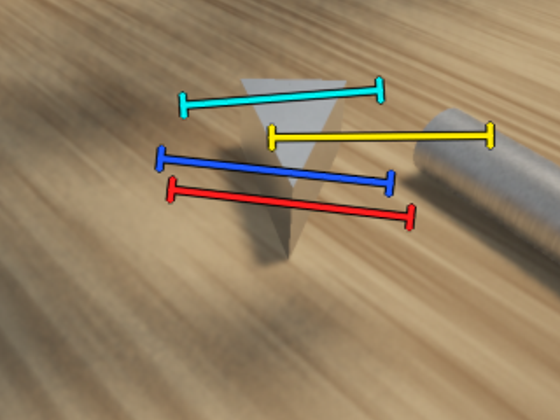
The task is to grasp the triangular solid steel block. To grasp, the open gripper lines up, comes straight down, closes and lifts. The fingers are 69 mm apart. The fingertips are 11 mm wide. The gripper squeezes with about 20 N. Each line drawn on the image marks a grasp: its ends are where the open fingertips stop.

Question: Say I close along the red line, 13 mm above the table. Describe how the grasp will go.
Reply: It's held firmly, and lifts cleanly.
